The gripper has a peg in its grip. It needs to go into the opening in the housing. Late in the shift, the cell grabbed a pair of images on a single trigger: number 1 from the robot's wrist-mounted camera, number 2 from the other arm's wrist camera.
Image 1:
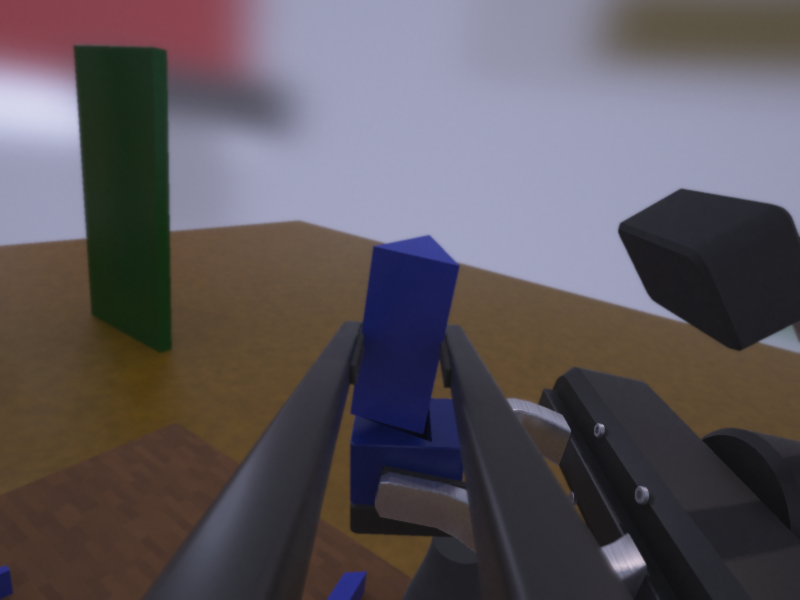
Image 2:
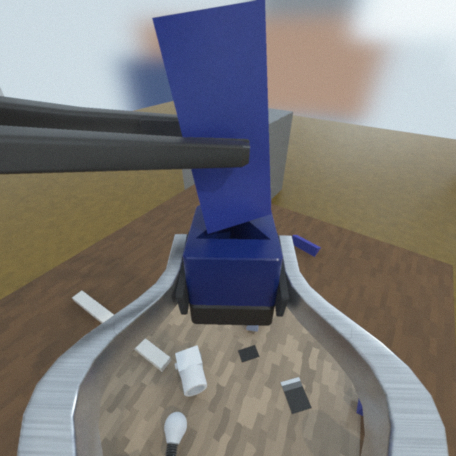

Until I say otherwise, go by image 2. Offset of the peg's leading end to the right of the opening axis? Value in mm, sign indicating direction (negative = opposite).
0
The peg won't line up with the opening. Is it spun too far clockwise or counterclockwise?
It's spun 18° too far counterclockwise.
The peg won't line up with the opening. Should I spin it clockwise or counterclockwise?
Spin it 18° clockwise.
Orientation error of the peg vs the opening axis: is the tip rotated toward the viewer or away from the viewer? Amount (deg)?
7° away
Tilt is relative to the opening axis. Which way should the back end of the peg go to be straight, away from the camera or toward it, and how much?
Away from the camera, 7 degrees.
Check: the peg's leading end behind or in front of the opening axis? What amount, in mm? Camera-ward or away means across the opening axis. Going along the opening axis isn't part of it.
5 mm behind
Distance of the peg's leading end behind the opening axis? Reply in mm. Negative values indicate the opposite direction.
5
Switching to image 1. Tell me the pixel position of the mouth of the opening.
(407, 419)
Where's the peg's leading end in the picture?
(391, 411)
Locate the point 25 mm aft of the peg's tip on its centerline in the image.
(404, 341)
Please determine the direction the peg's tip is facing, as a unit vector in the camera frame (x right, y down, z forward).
[-0.15, 0.89, 0.42]
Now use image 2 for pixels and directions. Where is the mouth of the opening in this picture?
(233, 227)
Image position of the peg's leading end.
(234, 213)
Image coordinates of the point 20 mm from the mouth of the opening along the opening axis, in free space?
(233, 170)
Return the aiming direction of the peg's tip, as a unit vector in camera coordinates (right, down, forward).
[0.14, 0.76, 0.64]
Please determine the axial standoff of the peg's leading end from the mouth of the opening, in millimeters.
3
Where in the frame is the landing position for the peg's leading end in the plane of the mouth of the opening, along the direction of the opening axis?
(233, 219)
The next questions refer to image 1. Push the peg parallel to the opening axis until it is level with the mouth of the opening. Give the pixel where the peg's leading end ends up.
(391, 418)
